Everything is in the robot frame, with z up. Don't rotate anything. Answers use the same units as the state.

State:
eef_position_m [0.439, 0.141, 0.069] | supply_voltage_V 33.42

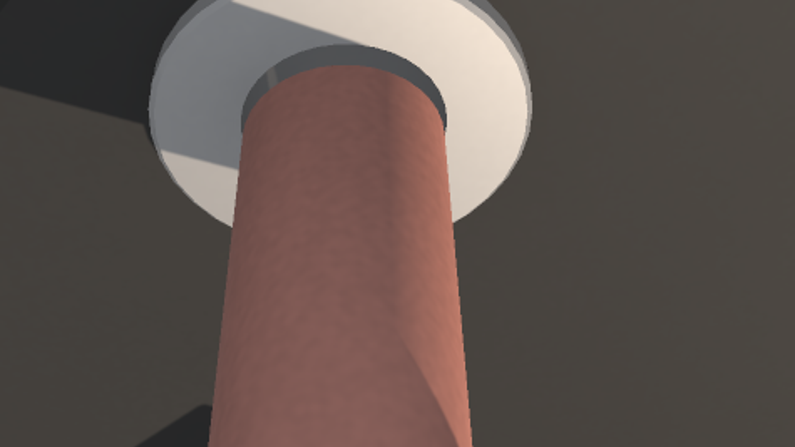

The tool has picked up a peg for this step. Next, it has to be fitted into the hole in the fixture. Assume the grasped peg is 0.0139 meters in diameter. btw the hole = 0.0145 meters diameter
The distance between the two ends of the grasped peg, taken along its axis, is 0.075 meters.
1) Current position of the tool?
[0.439, 0.141, 0.069]
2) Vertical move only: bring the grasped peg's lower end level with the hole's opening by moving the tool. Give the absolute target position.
[0.439, 0.141, 0.069]
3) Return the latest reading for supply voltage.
33.42 V
